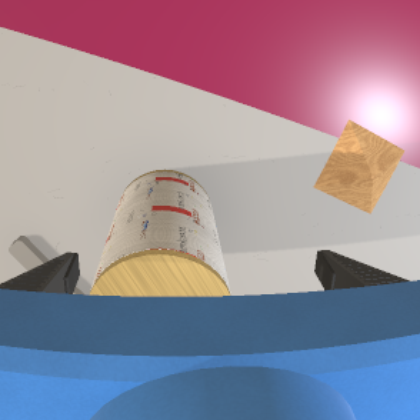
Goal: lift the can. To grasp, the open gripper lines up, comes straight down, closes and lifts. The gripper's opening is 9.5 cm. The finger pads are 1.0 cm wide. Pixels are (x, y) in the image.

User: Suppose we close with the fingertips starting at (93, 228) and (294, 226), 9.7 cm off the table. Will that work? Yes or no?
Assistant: No
